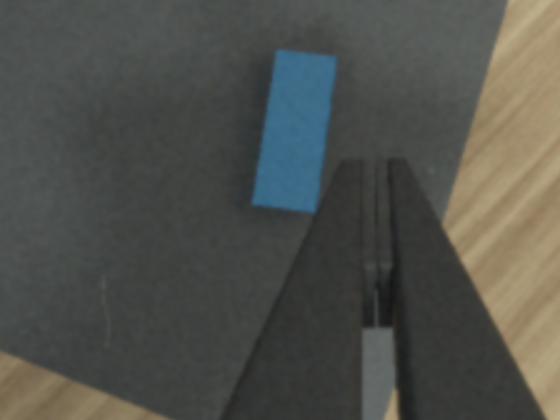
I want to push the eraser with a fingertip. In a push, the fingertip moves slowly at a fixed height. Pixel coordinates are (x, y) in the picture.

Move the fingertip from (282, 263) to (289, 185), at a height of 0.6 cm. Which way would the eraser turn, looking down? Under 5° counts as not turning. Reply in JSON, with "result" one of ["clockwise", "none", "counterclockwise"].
{"result": "none"}
